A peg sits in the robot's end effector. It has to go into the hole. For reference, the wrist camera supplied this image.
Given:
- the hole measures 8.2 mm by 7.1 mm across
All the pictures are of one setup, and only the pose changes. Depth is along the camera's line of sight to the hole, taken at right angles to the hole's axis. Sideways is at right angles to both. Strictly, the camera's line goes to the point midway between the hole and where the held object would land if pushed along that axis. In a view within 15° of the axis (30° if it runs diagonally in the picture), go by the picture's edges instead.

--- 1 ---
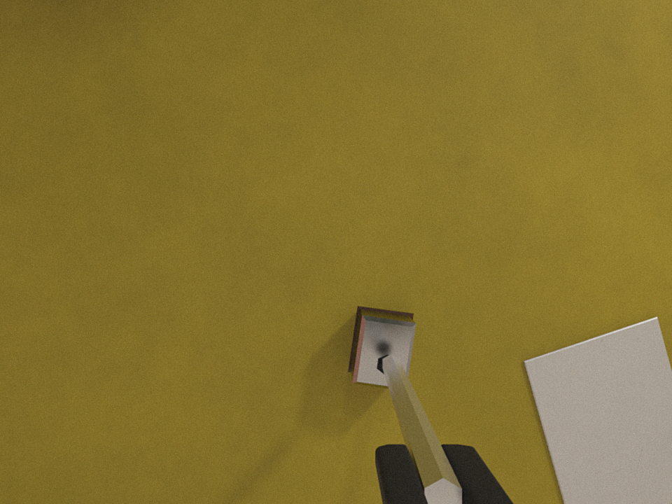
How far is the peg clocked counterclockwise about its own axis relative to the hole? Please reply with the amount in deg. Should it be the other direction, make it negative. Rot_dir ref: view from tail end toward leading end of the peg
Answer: +8.2
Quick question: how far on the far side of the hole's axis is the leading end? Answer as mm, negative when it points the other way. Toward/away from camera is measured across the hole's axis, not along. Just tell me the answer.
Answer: -3.1
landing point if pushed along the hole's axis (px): (387, 355)
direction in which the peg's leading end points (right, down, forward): [0.04, 0.01, 1.00]

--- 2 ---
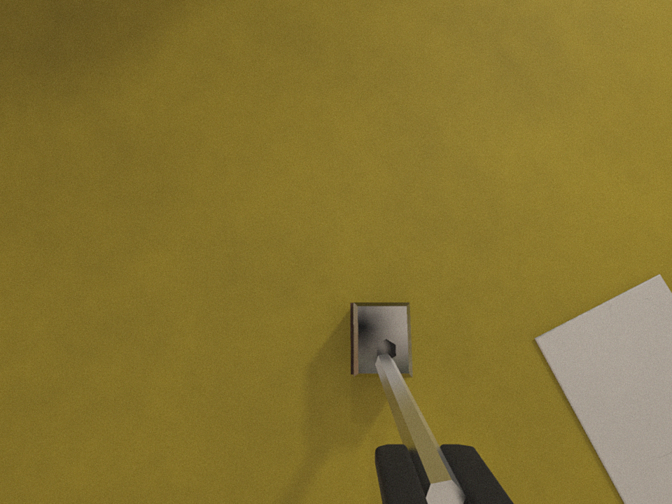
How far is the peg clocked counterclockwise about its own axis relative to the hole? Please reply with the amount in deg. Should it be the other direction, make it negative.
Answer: -19.2
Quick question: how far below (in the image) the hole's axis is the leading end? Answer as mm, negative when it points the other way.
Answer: +4.3
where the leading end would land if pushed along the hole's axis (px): (384, 362)
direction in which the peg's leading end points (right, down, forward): [0.00, 0.00, 1.00]

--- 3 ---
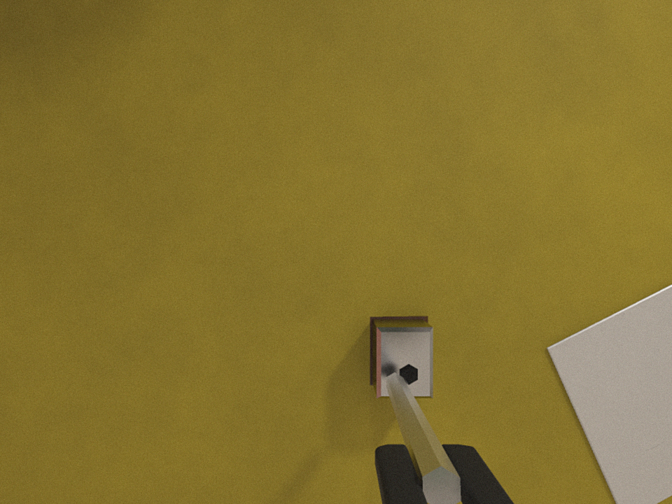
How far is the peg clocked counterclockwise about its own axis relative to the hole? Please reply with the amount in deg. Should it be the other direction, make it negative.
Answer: 0.0
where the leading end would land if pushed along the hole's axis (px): (391, 376)
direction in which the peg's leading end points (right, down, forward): [0.06, 0.12, 0.99]

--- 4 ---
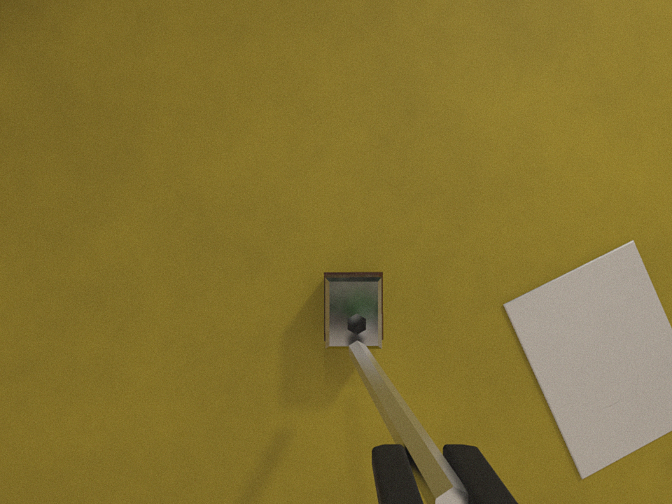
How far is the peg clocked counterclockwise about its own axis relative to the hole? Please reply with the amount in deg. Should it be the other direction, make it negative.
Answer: -0.1
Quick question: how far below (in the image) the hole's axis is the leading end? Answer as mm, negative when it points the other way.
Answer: +8.1
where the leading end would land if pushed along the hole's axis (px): (356, 345)
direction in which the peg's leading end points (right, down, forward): [-0.16, -0.08, 0.98]
